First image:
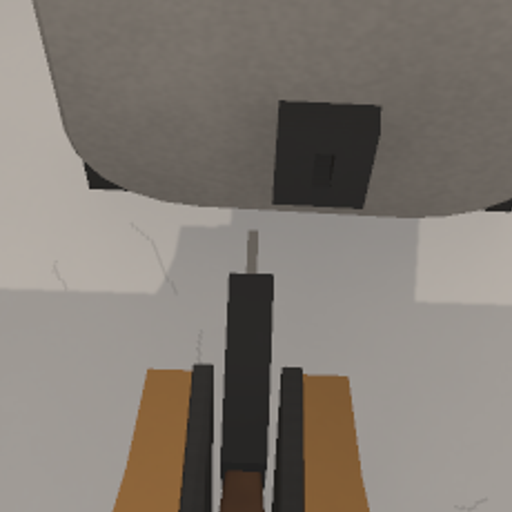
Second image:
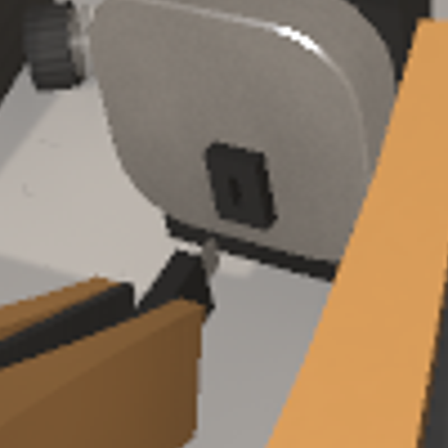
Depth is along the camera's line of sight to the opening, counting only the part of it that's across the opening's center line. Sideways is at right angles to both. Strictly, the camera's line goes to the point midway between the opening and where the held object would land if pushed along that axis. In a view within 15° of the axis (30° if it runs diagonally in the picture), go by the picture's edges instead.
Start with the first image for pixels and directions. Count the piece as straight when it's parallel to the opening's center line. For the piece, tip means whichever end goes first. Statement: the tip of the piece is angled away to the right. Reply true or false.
false
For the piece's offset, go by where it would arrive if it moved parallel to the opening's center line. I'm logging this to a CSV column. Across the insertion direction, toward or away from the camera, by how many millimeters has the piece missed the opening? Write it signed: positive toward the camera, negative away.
-11.1
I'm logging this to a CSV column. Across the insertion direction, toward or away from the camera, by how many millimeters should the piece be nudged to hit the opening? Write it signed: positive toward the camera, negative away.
11.1
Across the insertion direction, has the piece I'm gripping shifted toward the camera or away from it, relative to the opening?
It has shifted away from the camera.
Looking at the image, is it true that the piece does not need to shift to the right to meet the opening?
No
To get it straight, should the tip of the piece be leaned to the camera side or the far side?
Lean it 2° to the far side.
